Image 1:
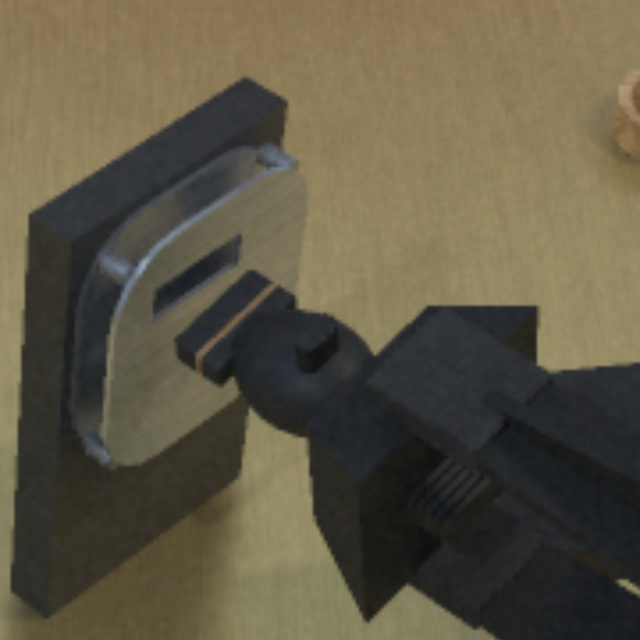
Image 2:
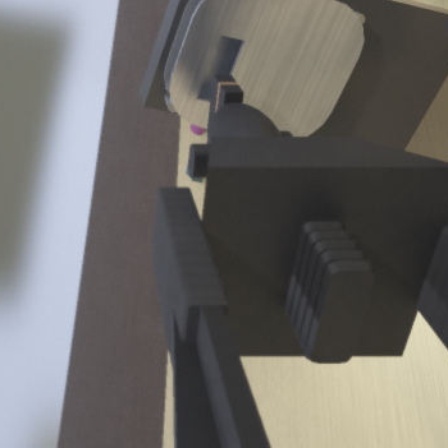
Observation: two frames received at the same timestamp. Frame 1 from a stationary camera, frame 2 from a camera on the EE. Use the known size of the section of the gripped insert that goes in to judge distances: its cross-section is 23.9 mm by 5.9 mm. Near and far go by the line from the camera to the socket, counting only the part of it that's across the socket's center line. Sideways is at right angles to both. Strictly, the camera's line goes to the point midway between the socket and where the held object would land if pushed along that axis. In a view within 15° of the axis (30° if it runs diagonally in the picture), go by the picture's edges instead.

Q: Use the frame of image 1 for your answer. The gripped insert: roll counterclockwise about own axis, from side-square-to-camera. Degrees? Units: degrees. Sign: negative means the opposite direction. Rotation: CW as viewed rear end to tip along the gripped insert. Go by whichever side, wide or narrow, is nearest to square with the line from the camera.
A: -27.8
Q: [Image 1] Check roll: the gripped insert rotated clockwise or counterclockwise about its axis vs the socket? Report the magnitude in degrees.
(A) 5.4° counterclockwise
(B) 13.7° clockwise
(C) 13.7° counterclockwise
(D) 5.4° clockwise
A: C
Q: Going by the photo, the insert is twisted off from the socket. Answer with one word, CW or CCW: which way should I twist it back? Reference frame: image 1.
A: CW
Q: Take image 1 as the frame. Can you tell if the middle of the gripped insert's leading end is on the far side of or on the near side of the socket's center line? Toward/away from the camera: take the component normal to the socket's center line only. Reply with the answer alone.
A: Near side
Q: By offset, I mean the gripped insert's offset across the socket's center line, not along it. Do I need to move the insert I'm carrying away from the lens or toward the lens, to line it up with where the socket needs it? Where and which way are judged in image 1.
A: I need to move it away from the lens.
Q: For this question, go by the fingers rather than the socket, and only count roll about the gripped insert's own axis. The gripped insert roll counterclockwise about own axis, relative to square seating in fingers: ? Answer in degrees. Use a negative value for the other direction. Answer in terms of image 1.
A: 0.0
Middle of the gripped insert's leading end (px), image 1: (212, 312)
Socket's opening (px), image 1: (197, 277)
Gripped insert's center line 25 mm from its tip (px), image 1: (305, 373)
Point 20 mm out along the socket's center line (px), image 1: (269, 324)
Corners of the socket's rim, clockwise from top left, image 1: (154, 291), (242, 231), (238, 264), (151, 324)
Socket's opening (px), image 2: (220, 70)
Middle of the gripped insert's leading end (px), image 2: (217, 103)
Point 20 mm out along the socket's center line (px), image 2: (240, 101)
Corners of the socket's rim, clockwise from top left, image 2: (221, 35), (245, 40), (219, 104), (196, 99)
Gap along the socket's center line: 10.9 mm
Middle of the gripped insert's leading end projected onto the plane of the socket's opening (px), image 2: (208, 86)
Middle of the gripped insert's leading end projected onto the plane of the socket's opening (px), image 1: (173, 286)
